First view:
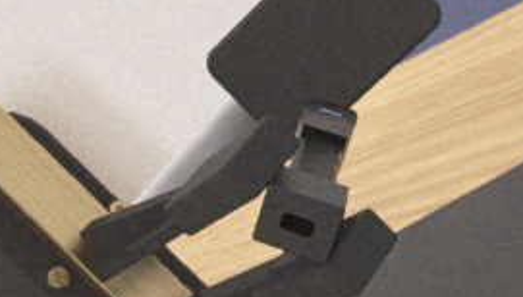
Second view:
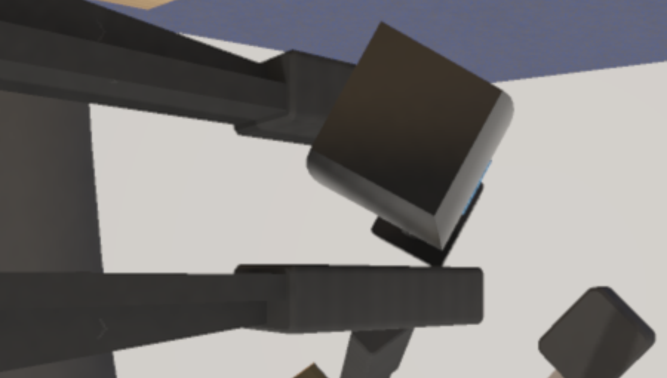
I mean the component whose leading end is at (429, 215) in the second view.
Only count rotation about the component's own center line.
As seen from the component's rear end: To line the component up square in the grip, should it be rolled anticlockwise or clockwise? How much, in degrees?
28° anticlockwise
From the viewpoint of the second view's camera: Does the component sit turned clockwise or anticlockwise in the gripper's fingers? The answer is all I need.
Clockwise
